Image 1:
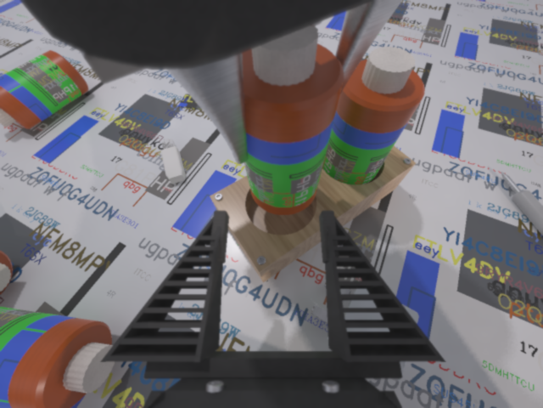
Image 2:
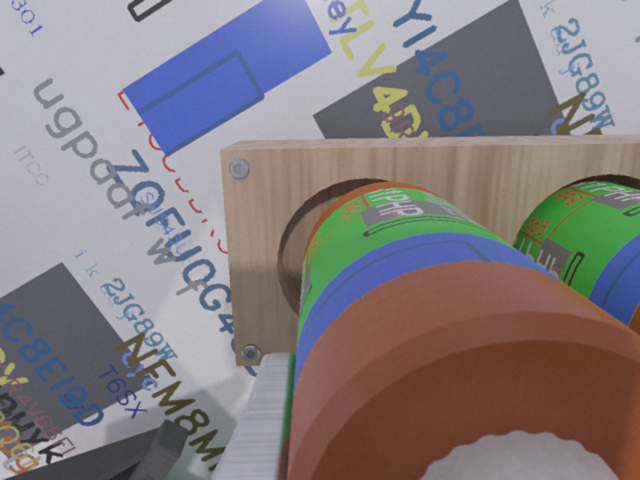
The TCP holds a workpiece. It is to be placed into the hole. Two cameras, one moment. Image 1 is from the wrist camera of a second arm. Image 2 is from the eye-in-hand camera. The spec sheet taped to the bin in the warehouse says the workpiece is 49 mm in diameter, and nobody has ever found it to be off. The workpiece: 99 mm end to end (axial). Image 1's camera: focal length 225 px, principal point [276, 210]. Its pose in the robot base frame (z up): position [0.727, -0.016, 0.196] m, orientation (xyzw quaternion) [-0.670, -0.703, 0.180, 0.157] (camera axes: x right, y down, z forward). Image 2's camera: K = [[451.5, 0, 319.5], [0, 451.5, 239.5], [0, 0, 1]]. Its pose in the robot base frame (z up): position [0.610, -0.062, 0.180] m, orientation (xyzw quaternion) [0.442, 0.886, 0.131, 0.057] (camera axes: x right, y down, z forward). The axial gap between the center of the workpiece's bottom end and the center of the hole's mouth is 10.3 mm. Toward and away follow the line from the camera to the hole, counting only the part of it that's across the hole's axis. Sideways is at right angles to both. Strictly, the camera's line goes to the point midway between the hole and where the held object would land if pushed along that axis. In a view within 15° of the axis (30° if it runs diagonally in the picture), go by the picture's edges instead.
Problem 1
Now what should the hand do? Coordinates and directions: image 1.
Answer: Move the workpiece 6 mm closer to the camera. Then slide it straight in.
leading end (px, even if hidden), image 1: [283, 187]
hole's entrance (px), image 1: [280, 201]
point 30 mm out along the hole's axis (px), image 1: [280, 178]
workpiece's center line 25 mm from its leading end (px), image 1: [283, 165]
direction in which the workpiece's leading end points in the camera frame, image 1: [0.03, 0.47, 0.88]
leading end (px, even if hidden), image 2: [386, 263]
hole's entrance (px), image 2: [364, 265]
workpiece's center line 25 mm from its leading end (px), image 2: [402, 297]
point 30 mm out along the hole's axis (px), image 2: [377, 304]
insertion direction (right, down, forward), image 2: [-0.02, -0.28, 0.96]
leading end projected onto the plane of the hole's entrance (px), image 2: [381, 252]
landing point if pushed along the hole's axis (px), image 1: [283, 194]
